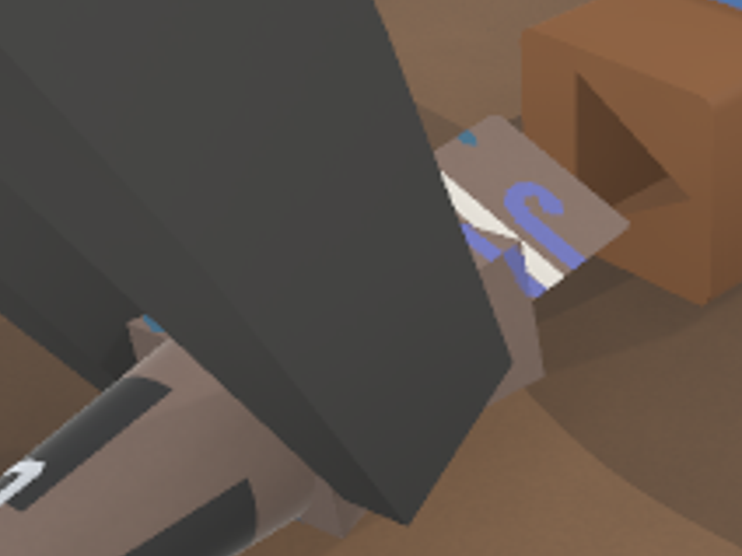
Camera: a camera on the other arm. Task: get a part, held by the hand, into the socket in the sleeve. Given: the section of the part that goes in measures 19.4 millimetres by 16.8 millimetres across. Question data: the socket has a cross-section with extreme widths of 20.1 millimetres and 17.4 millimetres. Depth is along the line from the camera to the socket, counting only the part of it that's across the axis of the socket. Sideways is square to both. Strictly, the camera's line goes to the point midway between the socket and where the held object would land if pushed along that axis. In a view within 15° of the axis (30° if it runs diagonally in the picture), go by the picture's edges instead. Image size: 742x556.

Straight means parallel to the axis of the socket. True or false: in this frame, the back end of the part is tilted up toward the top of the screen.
False
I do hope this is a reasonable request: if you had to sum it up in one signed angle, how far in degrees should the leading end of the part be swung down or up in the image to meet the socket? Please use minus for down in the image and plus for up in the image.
-6°
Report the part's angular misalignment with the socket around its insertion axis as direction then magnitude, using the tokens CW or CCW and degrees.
CCW 6
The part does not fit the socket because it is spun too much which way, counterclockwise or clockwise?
counterclockwise
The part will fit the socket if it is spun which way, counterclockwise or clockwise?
clockwise
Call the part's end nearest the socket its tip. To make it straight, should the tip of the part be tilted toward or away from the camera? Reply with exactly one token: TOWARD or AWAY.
TOWARD
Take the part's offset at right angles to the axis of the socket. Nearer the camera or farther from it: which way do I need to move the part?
Farther from it.
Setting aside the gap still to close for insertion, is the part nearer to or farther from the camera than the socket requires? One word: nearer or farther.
nearer
